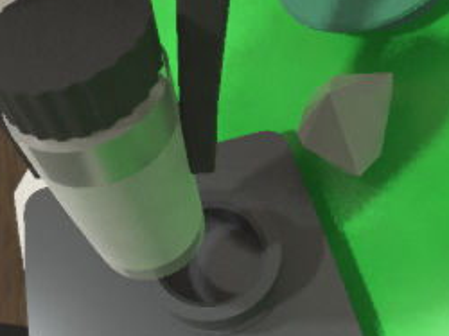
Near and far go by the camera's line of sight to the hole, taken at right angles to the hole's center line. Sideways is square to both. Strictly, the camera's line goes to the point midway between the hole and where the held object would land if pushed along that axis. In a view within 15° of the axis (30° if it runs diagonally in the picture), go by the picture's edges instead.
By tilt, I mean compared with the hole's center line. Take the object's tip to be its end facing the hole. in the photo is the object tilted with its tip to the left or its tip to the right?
left

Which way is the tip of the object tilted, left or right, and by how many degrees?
Left, 2 degrees

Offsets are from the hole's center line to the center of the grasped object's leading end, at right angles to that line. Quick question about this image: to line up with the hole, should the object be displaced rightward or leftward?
It should be displaced rightward.
